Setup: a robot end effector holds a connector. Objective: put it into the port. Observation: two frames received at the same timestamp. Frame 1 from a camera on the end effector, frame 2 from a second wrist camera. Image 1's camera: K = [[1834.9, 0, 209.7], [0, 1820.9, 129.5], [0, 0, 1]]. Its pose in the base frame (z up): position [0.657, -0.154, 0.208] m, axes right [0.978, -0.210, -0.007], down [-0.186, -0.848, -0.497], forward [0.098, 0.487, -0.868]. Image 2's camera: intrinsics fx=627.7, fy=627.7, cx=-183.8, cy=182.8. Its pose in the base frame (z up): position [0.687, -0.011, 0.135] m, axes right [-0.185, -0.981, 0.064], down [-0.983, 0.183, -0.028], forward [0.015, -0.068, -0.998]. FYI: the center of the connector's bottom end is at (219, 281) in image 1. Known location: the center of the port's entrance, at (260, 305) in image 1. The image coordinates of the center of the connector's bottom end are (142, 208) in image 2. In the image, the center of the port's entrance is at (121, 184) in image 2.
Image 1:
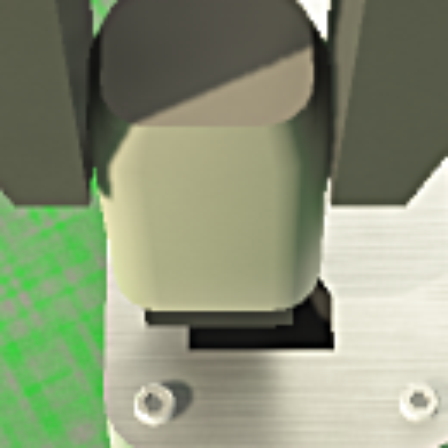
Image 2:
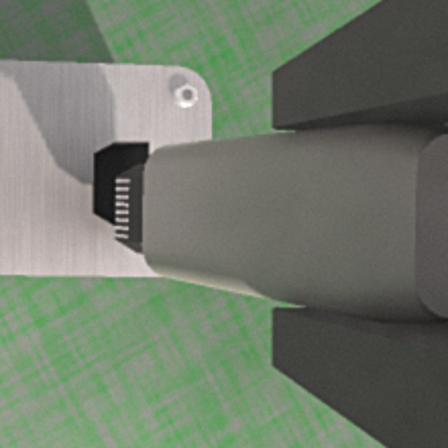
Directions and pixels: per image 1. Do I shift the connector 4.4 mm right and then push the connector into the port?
Not yet. Swing the connector's rear end 3 degrees farther from the camera, pivoting on its tip. Then make that move, and guide it straight in.
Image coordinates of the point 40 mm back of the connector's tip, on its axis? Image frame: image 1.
(209, 110)
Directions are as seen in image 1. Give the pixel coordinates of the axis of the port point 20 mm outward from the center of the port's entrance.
(263, 223)
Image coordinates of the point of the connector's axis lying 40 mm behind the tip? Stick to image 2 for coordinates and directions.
(372, 220)
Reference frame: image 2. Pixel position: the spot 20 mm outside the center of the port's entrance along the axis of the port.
(193, 180)
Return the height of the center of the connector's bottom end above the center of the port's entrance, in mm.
6.6 mm
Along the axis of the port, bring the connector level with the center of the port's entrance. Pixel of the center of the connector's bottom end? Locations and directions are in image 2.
(121, 208)
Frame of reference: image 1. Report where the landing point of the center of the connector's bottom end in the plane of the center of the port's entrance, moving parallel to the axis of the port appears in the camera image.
(219, 306)
